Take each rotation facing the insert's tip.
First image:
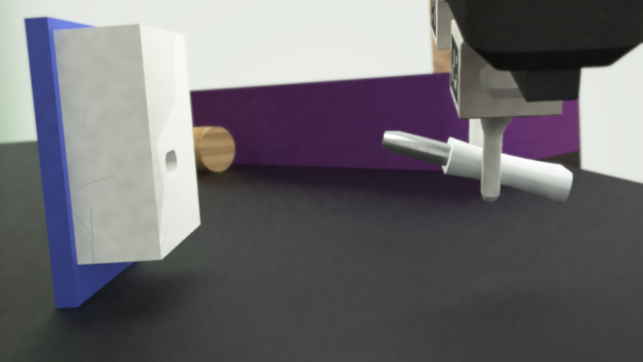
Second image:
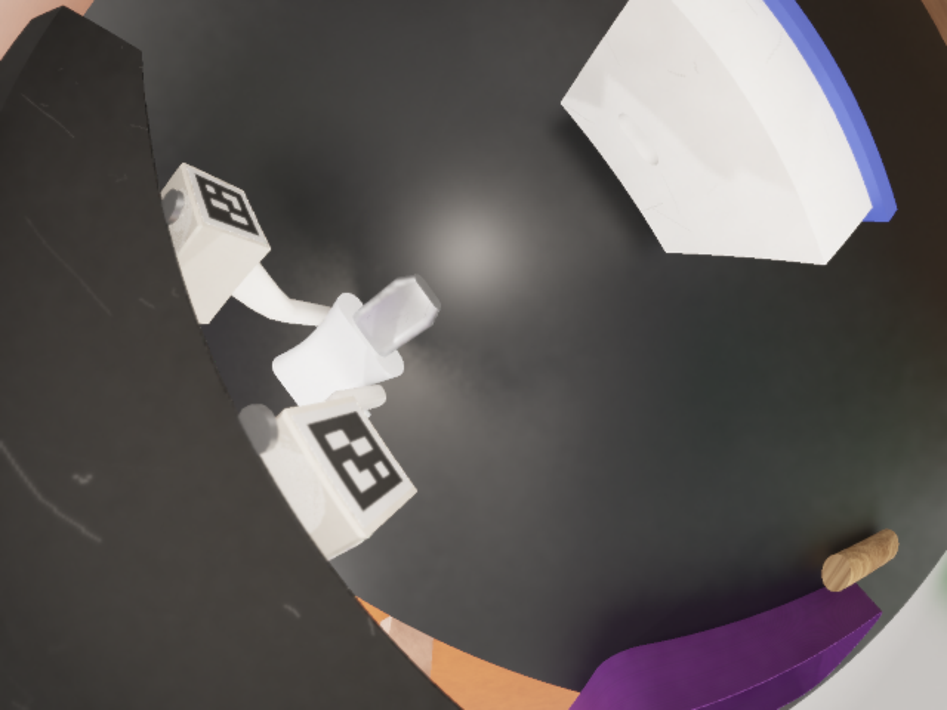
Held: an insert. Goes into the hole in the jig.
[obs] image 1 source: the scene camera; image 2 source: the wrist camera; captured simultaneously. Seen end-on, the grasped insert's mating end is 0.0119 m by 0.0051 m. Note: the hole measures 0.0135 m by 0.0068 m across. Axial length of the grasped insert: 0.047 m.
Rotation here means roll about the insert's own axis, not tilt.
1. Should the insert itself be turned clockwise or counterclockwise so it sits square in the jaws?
Clockwise
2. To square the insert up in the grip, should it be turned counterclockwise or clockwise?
Clockwise
